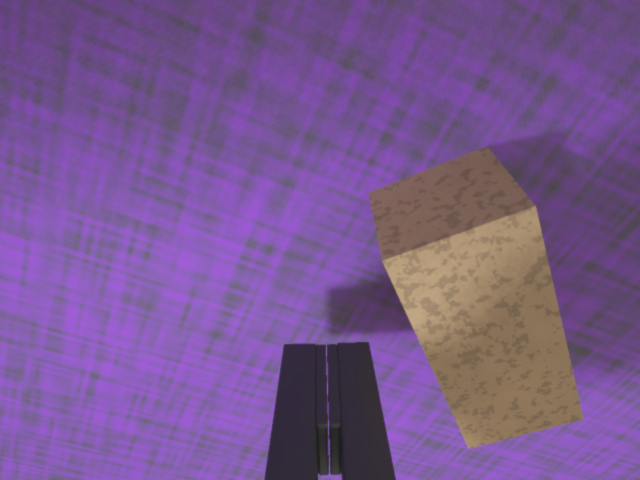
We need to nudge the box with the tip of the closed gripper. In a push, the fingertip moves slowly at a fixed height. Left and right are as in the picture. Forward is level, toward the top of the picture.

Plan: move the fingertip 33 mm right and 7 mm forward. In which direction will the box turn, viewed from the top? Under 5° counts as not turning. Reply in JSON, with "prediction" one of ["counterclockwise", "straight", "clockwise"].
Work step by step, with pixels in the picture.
The push goes from [326, 368] to [469, 348].
In the picture, it goes mostly right.
The center of mass is at [477, 307]. Projected to the push's height, it's at [483, 322].
The push's line passes below the center of mass.
Pushing right, below the center of mass, turns it counterclockwise.
Answer: {"prediction": "counterclockwise"}
